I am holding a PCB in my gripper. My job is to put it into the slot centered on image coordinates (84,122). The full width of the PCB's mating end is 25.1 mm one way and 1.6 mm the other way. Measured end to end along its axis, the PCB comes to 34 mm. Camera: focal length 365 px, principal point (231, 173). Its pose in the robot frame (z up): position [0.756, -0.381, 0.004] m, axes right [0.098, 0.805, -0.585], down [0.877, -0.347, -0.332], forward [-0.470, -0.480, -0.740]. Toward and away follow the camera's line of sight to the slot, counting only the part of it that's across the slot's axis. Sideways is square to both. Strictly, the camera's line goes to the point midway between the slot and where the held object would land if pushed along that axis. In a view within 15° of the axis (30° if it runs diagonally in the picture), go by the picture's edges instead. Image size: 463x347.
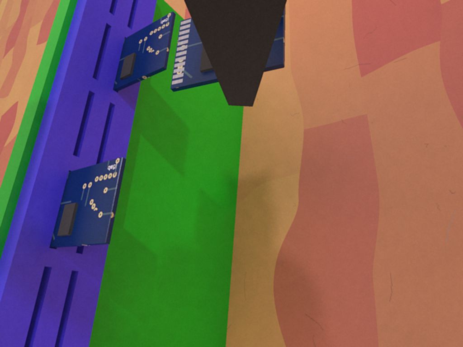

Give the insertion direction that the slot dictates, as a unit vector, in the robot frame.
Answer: [-0.21, -0.98, 0.00]
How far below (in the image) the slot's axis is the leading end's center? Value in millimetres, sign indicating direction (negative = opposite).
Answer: -7.8
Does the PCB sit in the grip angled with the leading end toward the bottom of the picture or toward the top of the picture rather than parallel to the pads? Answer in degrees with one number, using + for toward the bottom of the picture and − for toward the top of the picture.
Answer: 1
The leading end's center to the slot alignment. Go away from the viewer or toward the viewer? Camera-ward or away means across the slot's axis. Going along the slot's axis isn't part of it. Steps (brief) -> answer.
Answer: Leading end at (176, 55), slot at (84, 122)
Gap along the axis ≈ 42.6 mm
Pushed straight in, it lands at (93, 94)
Its miss has a component of 21.2 px away from the viewer
Scale that way ≈ 2.26 px/mm
Offset = 21.2 / 2.26 = 9.4 mm
Final answer: Toward
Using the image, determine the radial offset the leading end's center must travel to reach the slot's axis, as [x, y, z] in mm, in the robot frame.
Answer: [11.9, -2.6, 0.5]
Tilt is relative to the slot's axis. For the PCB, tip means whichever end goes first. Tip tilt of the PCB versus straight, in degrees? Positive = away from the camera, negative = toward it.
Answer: -8°
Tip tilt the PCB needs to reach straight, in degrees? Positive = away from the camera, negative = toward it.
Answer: +8°
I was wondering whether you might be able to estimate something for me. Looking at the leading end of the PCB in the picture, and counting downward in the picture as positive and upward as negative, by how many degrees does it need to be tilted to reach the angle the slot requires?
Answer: +8°
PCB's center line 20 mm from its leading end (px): (237, 39)
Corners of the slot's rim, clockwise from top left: (89, 90), (94, 93), (79, 157), (72, 154)
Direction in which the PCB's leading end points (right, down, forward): [-0.91, 0.09, 0.40]
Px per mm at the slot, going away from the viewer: 2.4
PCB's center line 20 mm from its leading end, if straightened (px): (230, 30)
